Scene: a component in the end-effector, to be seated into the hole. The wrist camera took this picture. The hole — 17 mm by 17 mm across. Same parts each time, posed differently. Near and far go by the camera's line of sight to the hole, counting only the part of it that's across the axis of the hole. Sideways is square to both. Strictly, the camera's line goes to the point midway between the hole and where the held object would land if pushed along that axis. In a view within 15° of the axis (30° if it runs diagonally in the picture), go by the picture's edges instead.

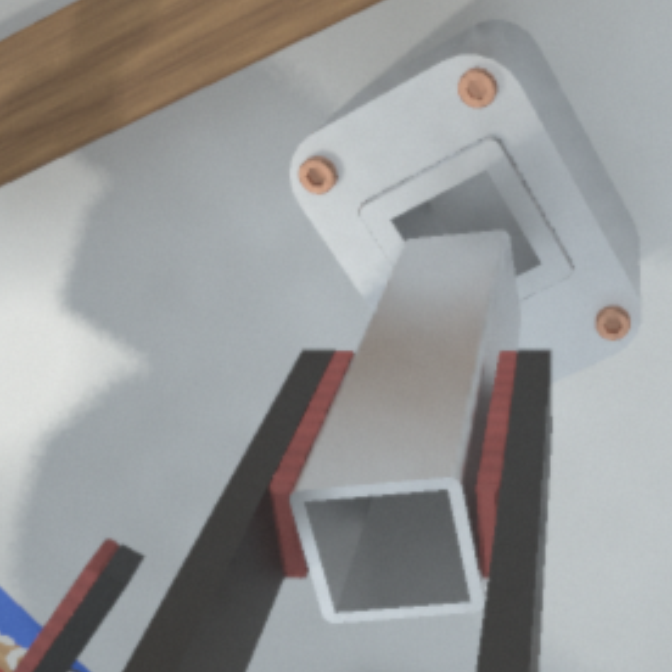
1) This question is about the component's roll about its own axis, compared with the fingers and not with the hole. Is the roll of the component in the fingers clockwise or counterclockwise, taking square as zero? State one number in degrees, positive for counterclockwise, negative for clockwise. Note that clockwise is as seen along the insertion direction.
6
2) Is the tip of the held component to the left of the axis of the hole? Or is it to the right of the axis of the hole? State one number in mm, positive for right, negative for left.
1.8
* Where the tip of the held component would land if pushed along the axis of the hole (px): [474, 255]

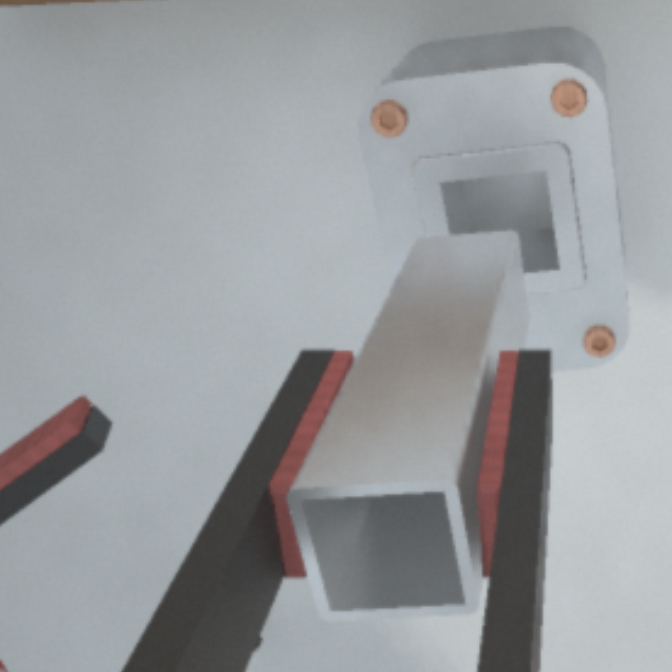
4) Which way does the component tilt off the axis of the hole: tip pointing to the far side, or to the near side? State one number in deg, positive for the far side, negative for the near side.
0
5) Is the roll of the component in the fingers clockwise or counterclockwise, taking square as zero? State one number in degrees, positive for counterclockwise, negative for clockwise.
5
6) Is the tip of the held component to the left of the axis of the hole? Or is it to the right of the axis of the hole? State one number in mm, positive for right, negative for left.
-2.0
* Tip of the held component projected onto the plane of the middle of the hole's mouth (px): [486, 233]

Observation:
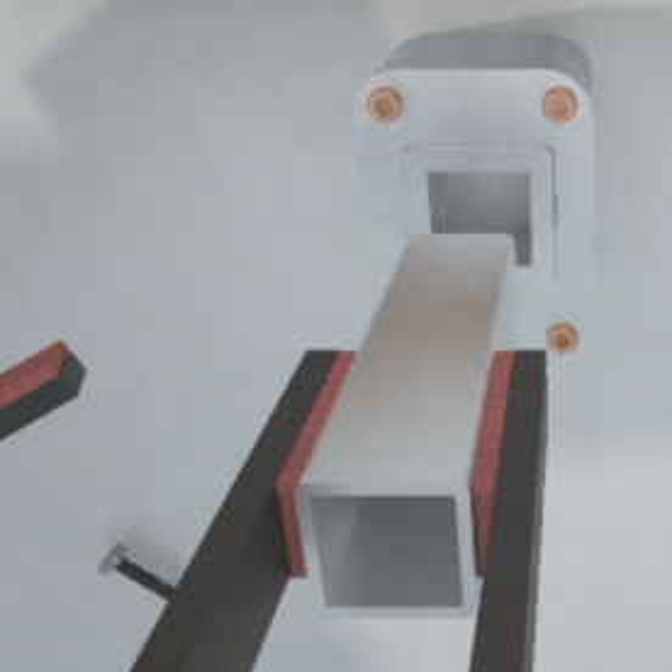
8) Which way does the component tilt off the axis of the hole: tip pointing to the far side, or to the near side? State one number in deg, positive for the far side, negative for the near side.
0
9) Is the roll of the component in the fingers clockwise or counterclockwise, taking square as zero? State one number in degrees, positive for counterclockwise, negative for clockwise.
0
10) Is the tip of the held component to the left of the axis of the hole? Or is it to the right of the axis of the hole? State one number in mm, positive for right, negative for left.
0.0
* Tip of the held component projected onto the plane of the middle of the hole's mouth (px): [480, 219]

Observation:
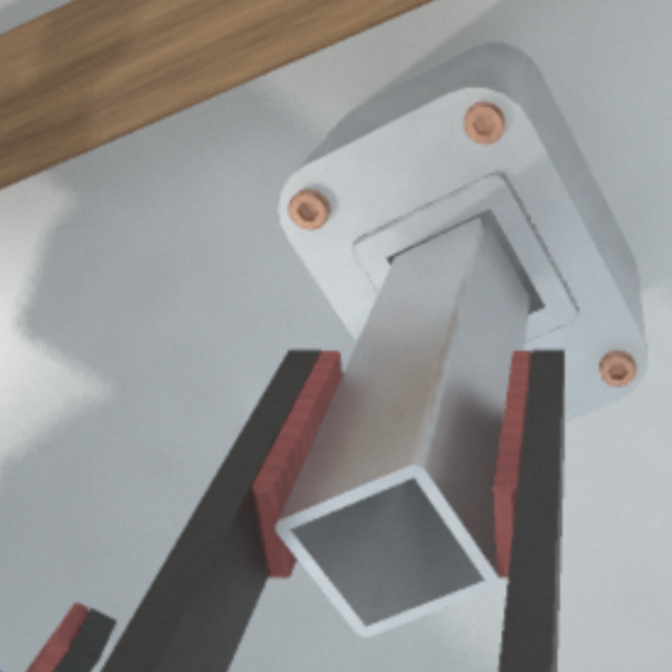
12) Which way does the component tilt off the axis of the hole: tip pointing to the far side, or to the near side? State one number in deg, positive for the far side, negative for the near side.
0
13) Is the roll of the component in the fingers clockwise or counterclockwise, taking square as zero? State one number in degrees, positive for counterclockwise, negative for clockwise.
26
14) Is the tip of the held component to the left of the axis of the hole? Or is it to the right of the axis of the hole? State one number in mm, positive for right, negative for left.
-0.7
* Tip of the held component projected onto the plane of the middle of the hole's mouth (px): [462, 279]

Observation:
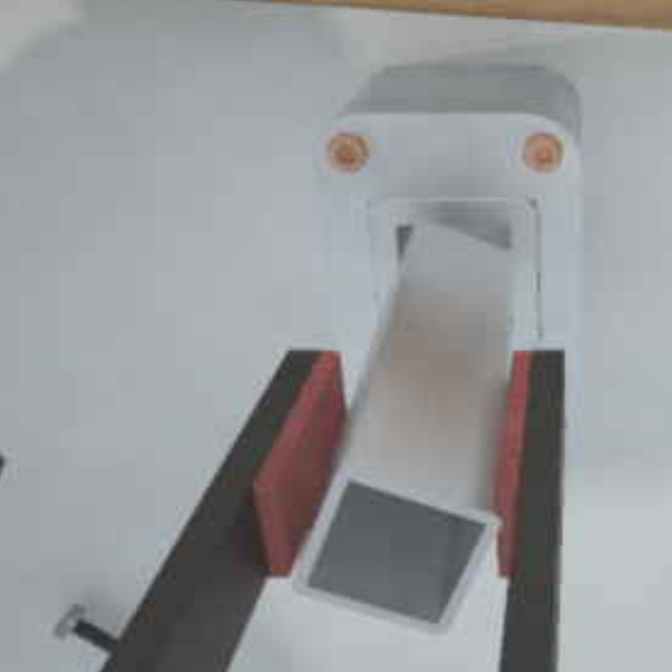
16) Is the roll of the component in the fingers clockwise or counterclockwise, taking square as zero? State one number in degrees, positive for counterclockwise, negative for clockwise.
-24
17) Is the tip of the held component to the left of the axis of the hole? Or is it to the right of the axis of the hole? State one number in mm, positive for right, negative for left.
-0.7
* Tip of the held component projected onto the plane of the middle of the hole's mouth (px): [455, 261]

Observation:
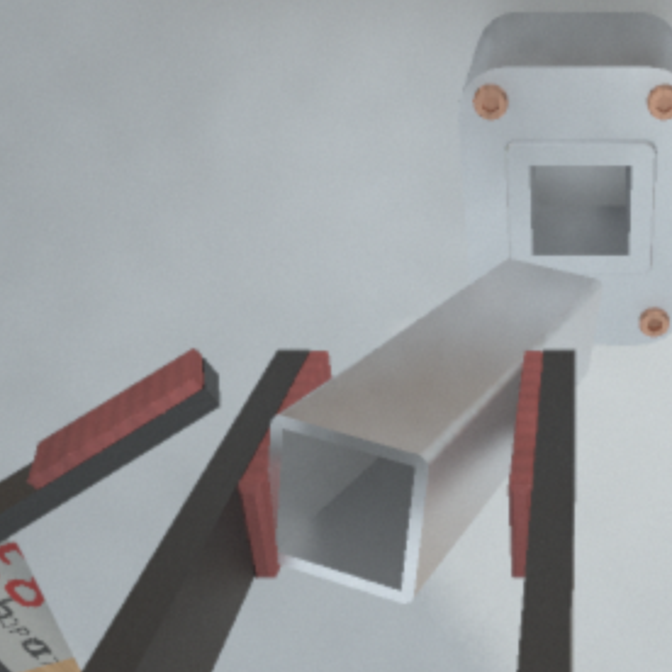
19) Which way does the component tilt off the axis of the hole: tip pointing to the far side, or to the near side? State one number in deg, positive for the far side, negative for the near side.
14
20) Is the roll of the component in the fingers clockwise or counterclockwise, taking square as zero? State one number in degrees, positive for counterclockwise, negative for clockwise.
-9
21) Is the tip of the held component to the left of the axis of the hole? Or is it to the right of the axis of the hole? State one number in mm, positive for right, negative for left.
-4.9
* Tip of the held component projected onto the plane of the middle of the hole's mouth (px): [551, 220]

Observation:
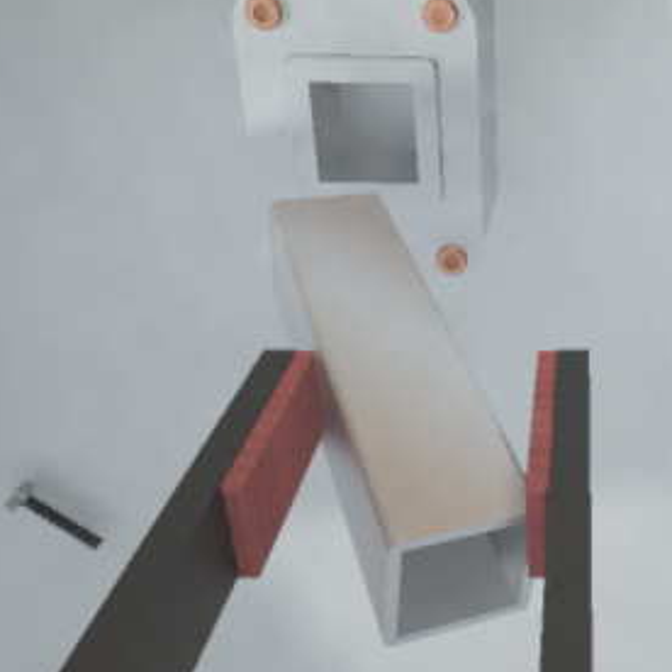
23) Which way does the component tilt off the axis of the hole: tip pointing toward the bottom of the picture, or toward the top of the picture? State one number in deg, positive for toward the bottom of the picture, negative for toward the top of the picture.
-13
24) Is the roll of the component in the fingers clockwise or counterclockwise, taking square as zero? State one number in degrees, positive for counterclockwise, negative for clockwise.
-9
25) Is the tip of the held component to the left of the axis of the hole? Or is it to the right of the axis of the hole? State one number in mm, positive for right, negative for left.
1.2
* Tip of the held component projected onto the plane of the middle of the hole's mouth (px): [375, 169]
